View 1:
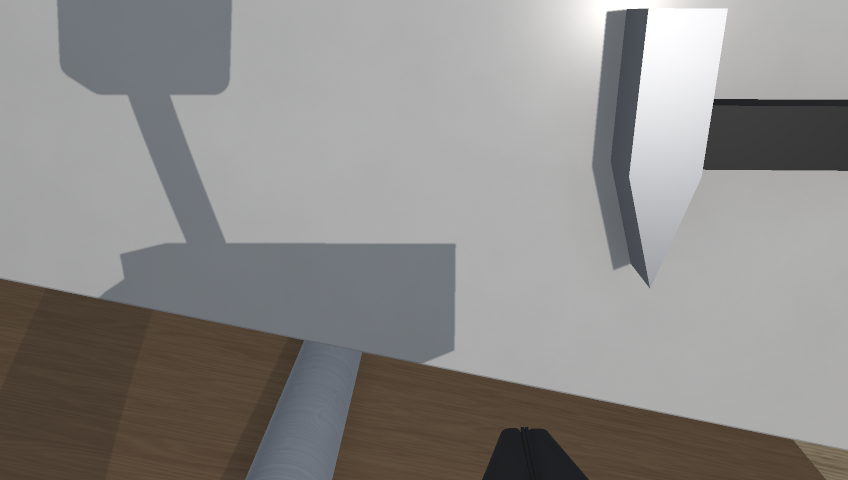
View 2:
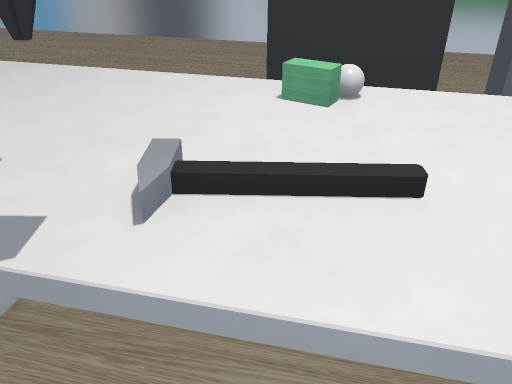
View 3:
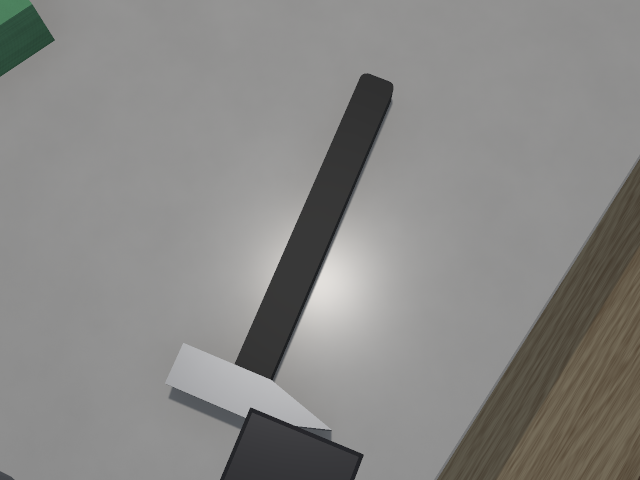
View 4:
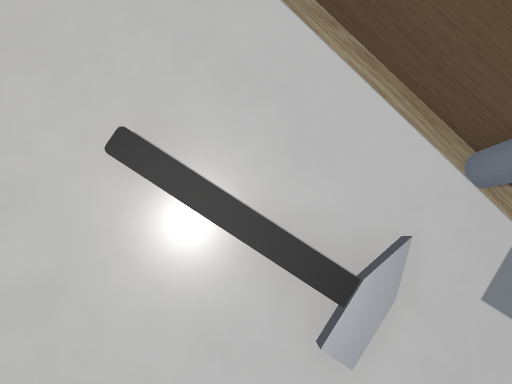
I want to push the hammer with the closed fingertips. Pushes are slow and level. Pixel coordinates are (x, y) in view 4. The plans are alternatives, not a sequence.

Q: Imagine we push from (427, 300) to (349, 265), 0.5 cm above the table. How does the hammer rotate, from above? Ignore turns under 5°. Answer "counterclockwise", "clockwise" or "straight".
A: counterclockwise

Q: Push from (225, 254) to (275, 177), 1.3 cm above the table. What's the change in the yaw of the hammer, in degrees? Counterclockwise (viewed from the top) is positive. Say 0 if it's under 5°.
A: -30

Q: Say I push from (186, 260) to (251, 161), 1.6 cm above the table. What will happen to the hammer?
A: It slides, and turns clockwise by about 25° (seen from above).

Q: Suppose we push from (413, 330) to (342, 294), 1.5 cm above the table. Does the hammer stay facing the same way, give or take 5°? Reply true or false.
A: true

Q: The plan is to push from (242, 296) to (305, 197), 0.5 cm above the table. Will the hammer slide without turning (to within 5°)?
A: No

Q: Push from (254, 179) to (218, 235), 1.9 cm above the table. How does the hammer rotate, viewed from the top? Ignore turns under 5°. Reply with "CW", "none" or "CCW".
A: CCW

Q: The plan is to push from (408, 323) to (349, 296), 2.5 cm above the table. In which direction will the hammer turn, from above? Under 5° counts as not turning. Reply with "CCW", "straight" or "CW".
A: straight

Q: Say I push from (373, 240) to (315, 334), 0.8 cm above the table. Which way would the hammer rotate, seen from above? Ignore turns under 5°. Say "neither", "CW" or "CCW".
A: CCW
